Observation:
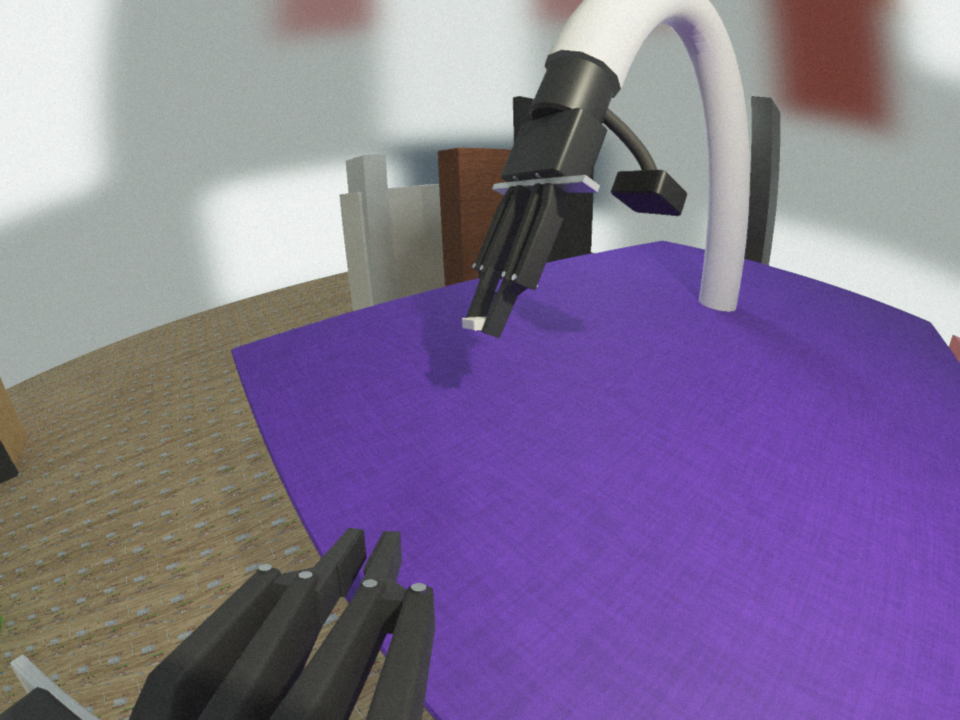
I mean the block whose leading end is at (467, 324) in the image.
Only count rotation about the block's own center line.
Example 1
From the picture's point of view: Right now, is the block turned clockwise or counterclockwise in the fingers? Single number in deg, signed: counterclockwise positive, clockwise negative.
11
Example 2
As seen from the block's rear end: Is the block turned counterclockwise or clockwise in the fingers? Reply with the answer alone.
clockwise
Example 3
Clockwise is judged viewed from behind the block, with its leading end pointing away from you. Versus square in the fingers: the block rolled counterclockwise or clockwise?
clockwise
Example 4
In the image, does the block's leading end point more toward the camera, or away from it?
toward
